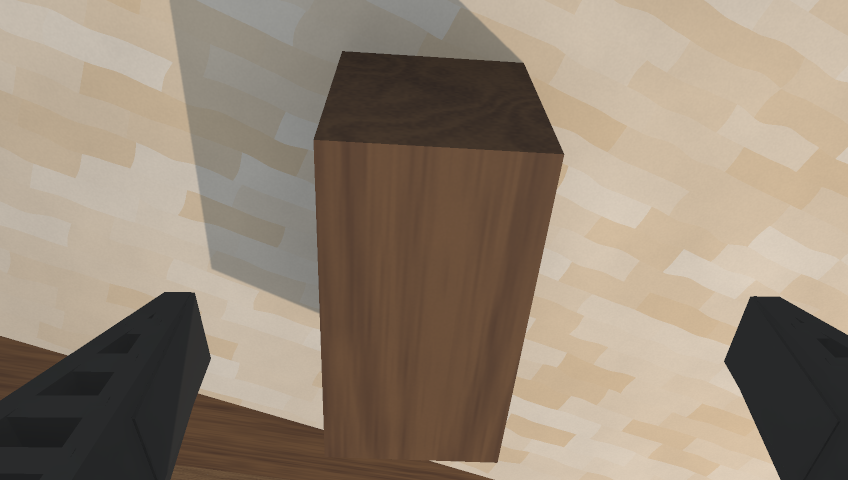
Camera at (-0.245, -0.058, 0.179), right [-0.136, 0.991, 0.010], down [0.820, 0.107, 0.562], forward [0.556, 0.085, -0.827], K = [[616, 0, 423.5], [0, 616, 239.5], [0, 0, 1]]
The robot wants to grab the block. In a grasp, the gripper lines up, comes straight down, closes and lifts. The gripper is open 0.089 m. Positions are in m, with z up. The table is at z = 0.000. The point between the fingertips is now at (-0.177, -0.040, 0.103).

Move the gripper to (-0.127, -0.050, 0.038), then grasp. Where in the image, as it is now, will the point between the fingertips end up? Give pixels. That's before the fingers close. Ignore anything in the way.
(391, 302)

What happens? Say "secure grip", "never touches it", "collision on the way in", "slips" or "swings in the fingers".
secure grip

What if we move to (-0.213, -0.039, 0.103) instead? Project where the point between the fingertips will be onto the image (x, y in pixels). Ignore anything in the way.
(522, 133)

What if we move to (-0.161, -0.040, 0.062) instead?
(446, 263)

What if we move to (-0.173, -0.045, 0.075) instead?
(434, 252)
